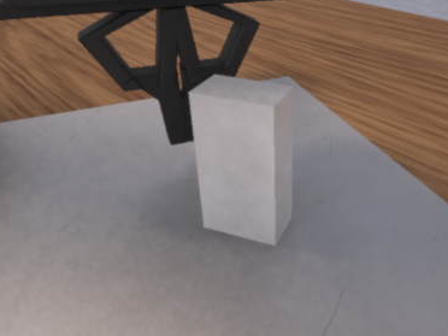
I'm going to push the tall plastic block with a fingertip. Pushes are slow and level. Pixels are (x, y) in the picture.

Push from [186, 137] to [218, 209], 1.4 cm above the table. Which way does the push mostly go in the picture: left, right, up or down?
down

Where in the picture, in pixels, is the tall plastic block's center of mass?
[245, 161]

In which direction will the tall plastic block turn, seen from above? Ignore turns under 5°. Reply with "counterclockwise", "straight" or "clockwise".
counterclockwise
